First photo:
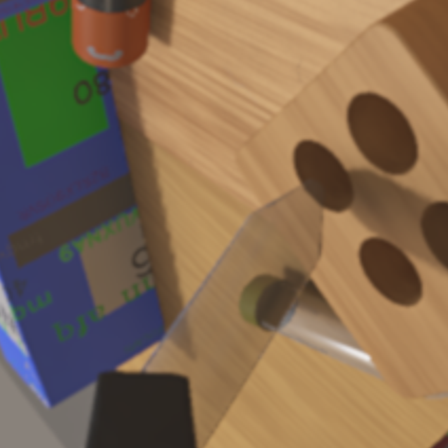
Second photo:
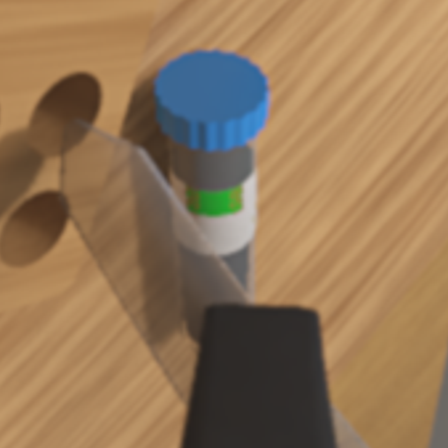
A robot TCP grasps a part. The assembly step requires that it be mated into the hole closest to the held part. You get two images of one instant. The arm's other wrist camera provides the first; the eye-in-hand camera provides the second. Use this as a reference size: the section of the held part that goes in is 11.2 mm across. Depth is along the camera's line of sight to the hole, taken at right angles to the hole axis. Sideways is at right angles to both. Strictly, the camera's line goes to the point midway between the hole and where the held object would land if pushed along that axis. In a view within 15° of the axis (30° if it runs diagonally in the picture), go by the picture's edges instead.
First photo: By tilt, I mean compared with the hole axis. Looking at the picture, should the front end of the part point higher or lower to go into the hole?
lower

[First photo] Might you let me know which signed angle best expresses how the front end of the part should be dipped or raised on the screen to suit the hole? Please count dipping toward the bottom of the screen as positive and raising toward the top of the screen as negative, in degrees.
+20°

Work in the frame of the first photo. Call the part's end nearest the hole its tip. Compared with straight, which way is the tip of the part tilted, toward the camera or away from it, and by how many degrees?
Away from the camera, 6°

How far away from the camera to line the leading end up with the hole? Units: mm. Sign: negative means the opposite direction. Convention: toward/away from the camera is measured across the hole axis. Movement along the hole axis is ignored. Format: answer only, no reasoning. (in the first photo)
0

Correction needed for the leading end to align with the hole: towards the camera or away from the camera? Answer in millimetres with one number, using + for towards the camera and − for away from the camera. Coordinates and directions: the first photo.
0

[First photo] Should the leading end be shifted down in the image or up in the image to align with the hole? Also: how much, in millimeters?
up, 1 mm

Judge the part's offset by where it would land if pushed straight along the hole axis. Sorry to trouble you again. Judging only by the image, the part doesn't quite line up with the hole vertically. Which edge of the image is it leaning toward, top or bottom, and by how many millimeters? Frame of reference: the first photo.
Bottom, 1 mm
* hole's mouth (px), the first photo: (322, 176)
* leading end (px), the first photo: (315, 187)
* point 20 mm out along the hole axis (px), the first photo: (214, 247)
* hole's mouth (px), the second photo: (65, 115)
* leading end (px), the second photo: (73, 128)
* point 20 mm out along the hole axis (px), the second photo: (186, 201)
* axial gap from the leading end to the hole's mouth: 2 mm
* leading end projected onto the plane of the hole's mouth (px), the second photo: (61, 119)
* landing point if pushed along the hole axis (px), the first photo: (326, 179)

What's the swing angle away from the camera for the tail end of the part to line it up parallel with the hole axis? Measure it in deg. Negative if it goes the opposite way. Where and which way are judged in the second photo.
14

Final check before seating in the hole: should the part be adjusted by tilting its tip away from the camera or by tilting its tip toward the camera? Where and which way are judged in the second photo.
It should be adjusted by tilting its tip 14° toward the camera.

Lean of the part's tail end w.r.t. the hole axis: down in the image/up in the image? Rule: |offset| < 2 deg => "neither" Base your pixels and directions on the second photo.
down
